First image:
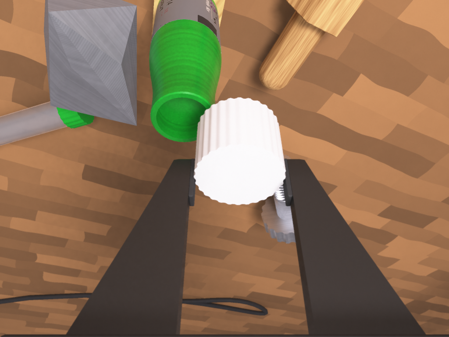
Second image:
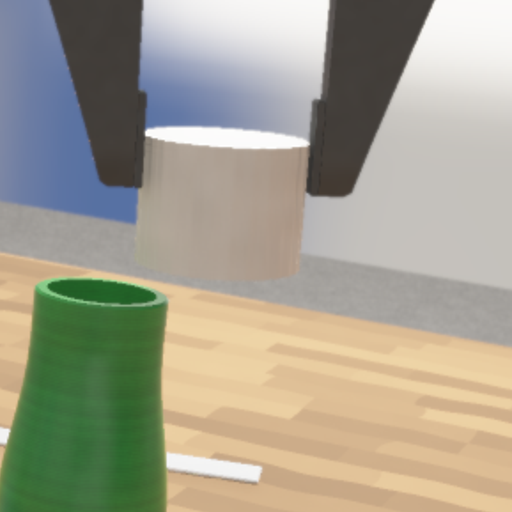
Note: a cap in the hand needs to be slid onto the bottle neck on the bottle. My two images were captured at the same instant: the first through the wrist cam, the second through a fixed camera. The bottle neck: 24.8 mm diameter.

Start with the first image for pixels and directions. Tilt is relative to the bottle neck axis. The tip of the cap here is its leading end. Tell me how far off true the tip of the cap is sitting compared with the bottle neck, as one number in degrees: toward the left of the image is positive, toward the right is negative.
-3°
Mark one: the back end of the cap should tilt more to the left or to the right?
right
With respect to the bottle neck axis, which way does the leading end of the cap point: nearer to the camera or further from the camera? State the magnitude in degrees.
0°
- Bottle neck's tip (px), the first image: (183, 119)
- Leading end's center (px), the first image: (238, 130)
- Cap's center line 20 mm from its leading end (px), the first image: (239, 170)
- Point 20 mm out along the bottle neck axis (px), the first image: (181, 156)
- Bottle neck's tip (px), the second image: (102, 291)
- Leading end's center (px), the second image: (216, 264)
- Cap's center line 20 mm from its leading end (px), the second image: (224, 154)
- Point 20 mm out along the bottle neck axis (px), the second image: (112, 182)
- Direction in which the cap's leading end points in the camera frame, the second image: [-0.06, 0.96, 0.28]
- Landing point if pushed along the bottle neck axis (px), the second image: (212, 301)
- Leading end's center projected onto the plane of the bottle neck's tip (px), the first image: (236, 118)
